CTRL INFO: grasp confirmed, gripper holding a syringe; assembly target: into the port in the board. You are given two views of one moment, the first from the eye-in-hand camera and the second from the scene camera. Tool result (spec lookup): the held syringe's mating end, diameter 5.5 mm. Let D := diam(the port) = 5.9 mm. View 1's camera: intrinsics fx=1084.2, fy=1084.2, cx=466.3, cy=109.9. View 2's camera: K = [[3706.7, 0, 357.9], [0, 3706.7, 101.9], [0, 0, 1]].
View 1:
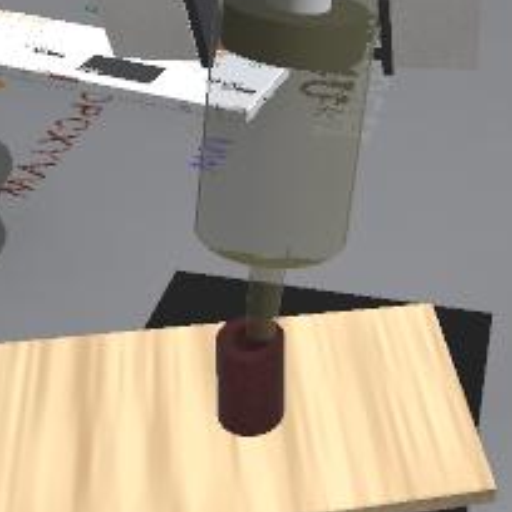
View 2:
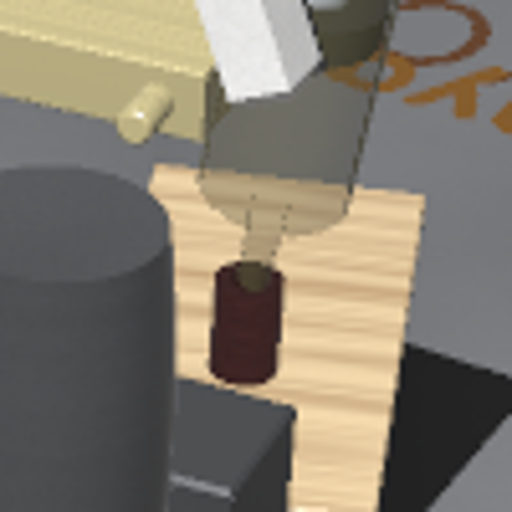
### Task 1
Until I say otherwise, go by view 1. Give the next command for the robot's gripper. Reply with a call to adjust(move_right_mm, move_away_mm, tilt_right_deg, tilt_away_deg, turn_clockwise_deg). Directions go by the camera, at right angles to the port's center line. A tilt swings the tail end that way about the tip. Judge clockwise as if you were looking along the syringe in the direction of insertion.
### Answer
adjust(-1.4, -0.6, -6, -8, 0)
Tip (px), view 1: [260, 332]
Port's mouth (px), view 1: [250, 338]
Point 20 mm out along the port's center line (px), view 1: [249, 228]
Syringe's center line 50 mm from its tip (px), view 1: [296, 15]
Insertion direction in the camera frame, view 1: [-0.09, 0.87, 0.48]
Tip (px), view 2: [252, 281]
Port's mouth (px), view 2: [250, 279]
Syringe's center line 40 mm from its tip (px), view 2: [304, 58]
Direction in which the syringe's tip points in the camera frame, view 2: [-0.20, 0.80, 0.57]
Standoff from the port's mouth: 0.5 mm
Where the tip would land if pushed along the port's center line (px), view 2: [251, 284]
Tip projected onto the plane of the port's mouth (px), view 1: [260, 335]
